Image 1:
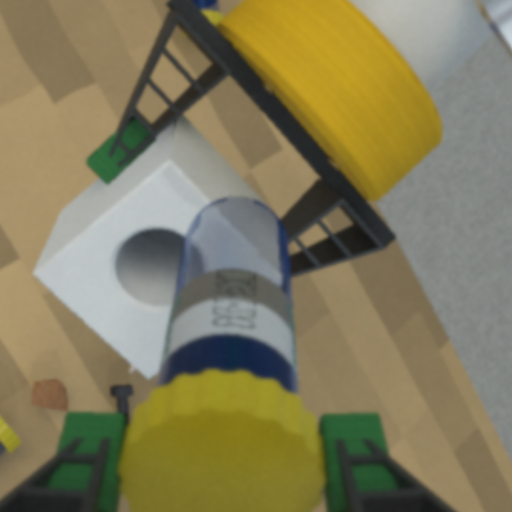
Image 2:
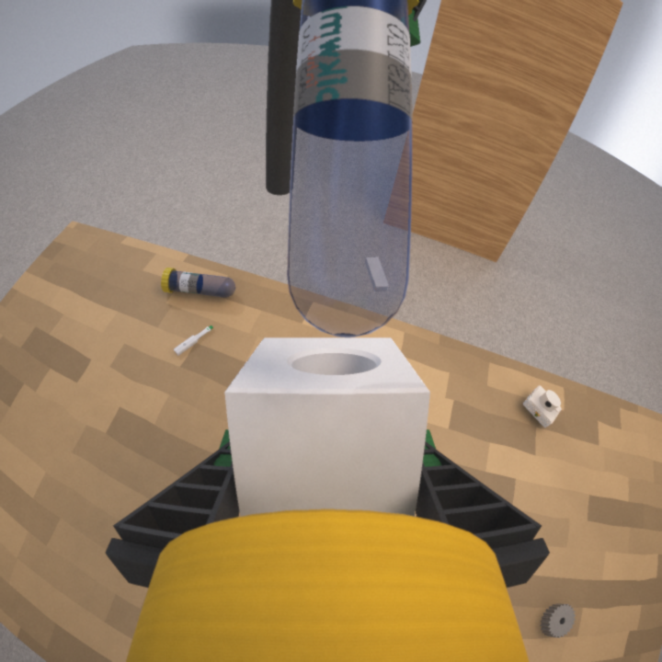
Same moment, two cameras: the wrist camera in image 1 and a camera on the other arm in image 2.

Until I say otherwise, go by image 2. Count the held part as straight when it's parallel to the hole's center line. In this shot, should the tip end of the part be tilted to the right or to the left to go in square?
It should be tilted to the right.
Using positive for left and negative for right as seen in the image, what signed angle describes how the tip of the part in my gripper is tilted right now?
2°
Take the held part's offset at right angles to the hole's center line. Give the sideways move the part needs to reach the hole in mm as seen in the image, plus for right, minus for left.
-3 mm
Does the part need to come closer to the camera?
No.
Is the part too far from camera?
No
